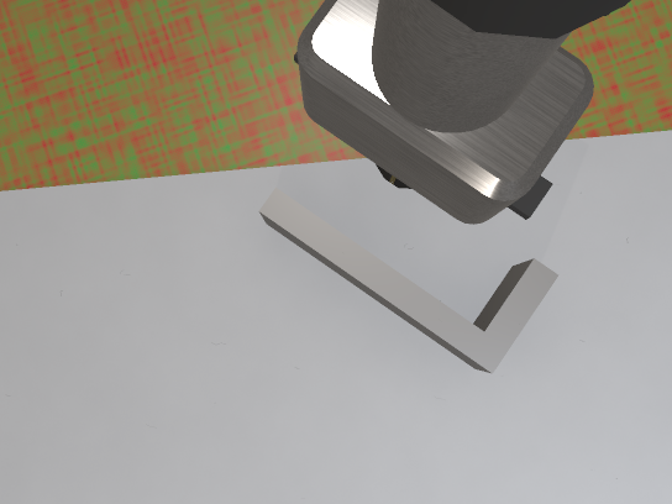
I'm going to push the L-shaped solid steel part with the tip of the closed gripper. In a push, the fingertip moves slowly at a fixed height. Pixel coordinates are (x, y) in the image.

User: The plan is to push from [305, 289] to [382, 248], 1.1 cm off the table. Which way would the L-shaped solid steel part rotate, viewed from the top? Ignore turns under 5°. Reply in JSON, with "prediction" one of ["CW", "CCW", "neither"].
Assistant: {"prediction": "CW"}
